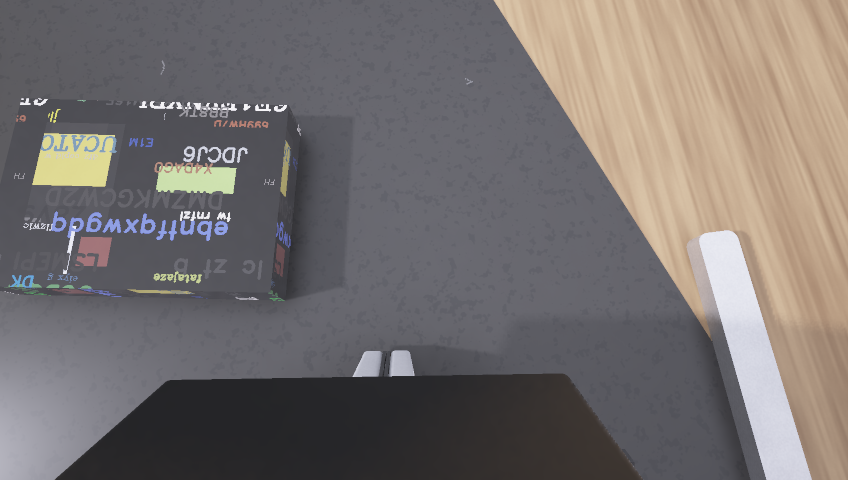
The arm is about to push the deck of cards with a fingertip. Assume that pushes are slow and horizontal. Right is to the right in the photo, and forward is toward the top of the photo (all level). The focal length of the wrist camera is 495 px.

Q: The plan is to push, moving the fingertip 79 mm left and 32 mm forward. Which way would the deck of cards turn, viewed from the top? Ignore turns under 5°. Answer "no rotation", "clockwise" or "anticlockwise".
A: no rotation

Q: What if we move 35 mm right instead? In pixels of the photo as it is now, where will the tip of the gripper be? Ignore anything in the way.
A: (486, 372)

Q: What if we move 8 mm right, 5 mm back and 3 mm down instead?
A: (410, 385)

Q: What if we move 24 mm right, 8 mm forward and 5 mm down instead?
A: (455, 348)
